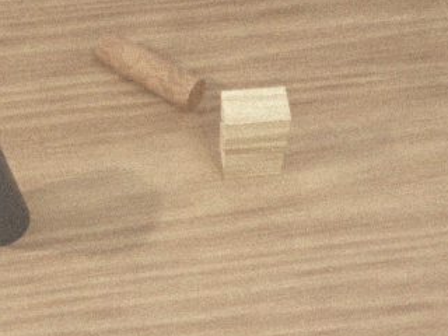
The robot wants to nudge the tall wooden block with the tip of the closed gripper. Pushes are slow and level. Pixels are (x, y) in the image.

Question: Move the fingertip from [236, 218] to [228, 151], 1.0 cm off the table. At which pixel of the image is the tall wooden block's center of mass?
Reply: [252, 135]

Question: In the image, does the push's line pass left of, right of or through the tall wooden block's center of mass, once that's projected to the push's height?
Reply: Left of it

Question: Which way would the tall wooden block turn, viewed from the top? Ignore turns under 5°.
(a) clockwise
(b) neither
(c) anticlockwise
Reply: a
